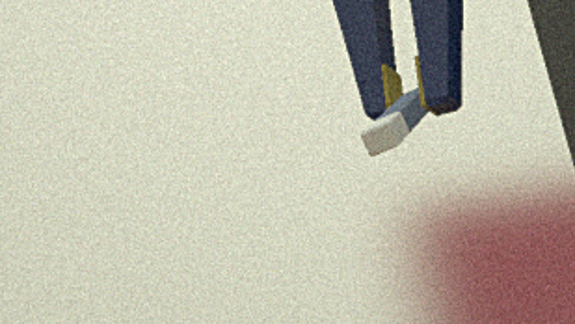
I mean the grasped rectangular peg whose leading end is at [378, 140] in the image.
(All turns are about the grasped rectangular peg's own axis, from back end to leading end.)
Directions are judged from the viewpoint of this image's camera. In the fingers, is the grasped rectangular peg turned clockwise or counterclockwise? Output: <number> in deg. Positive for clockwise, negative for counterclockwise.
-8
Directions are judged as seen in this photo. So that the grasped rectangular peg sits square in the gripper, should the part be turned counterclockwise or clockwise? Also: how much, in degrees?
clockwise, 8°
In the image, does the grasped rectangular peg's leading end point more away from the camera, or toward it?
toward
